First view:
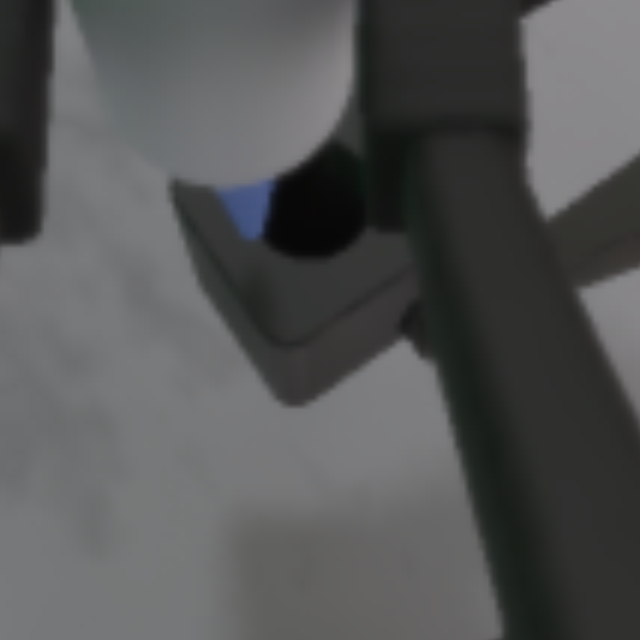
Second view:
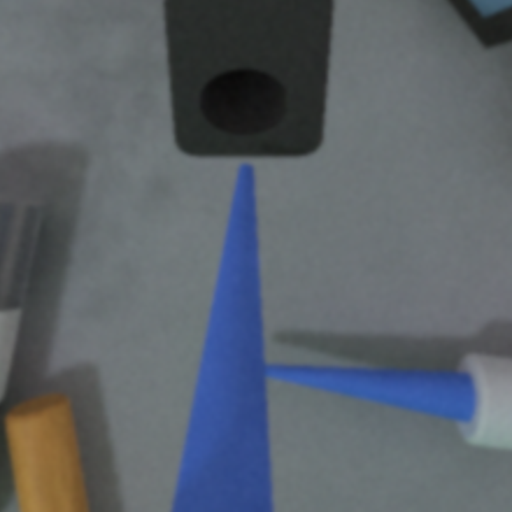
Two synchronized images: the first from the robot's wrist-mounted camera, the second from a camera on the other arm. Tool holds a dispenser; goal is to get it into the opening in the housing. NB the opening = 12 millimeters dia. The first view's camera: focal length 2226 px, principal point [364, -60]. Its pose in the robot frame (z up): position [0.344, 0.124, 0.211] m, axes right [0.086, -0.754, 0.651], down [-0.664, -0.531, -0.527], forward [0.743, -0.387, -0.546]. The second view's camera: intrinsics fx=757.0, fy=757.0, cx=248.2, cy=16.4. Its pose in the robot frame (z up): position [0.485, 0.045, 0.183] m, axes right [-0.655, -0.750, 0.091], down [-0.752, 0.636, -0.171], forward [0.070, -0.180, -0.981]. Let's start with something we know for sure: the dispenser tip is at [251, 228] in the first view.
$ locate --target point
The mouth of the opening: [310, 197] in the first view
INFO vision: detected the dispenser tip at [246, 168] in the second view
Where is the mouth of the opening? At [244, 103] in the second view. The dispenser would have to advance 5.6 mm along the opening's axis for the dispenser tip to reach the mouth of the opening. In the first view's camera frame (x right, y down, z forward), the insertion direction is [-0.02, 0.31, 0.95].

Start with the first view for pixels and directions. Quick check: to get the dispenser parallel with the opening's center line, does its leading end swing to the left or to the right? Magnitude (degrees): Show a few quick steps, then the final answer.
Leading end at [251, 228]
50 mm back along its center line: [225, 58]
If it were straight, that would be at [228, 95]
The difference has a component of 4.3 px to the left
At about 14.28 px/mm, that's 4.3 / 14.28 = 0.3 mm
Its back end leans asin(0.3 / 50) = 0° that way
Final answer: 0°
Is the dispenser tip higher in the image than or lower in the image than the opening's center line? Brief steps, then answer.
Leading end at [251, 228], opening at [310, 197]
Gap along the axis ≈ 5.6 mm
Pushed straight in, it lands at [253, 240]
Its miss has a component of 42.6 px toward the bottom of the picture
Scale that way ≈ 10.54 px/mm
Offset = 42.6 / 10.54 = 4.0 mm
Final answer: lower
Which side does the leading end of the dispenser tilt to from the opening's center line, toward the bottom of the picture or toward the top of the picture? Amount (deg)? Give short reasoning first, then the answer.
Leading end at [251, 228]
50 mm back along its center line: [225, 58]
If it were straight, that would be at [228, 95]
The difference has a component of 37.3 px toward the top of the picture
At about 13.84 px/mm, that's 37.3 / 13.84 = 2.7 mm
Its back end leans asin(2.7 / 50) = 3° that way, so its leading end points toward the bottom of the picture
Final answer: 3° down
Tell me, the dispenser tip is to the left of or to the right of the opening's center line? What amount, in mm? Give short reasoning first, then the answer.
Leading end at [251, 228], opening at [310, 197]
Gap along the axis ≈ 5.6 mm
Pushed straight in, it lands at [253, 240]
Its miss has a component of 56.7 px to the left
Scale that way ≈ 10.65 px/mm
Offset = 56.7 / 10.65 = 5.3 mm
Final answer: 5.3 mm left
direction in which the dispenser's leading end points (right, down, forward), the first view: [-0.01, 0.36, 0.93]
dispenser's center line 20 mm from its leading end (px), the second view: [237, 299]
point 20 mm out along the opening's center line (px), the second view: [243, 223]
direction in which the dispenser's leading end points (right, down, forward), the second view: [0.05, -0.57, 0.82]
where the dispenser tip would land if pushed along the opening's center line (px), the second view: [246, 138]
